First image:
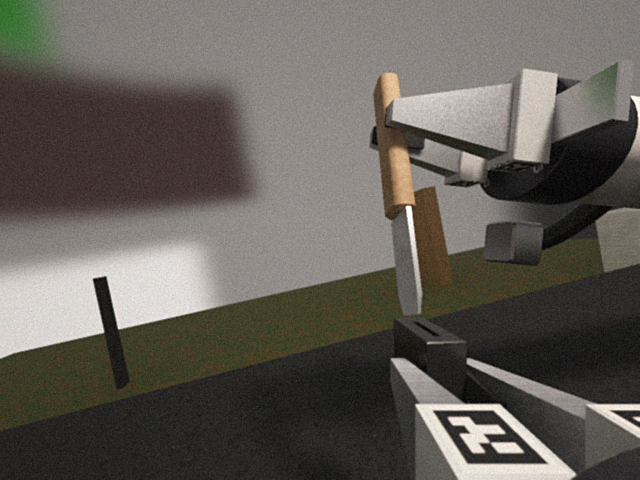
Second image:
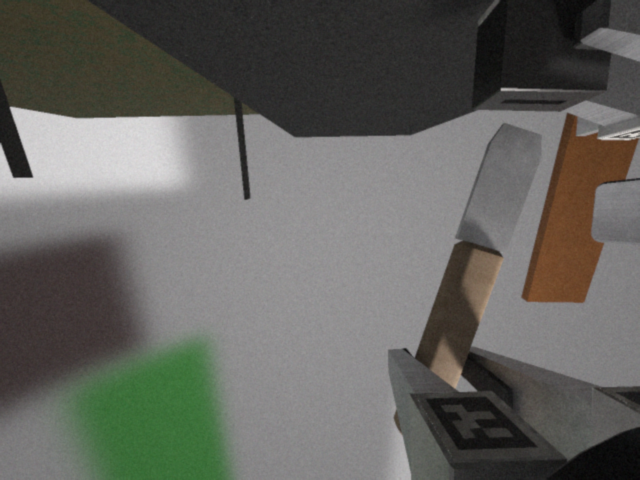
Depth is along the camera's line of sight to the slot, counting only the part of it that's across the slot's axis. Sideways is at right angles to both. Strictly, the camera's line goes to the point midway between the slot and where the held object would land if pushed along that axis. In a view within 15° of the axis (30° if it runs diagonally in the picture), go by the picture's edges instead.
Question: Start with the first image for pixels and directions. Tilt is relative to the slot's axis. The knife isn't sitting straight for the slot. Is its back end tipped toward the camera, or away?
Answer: Away

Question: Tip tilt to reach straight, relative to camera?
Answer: 15° away from the camera.

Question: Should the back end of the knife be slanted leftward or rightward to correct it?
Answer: It should be slanted rightward.

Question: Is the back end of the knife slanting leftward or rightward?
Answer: It slants leftward.

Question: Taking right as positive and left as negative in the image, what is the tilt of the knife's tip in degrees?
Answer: 6°

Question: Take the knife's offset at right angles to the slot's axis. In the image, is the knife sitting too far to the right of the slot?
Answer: No

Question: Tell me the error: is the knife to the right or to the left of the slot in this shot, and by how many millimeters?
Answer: To the left, 5 millimeters

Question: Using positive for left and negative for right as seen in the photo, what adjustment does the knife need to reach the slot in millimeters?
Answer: -5 mm

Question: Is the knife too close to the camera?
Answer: Yes.

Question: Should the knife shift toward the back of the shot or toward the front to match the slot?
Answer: Toward the back
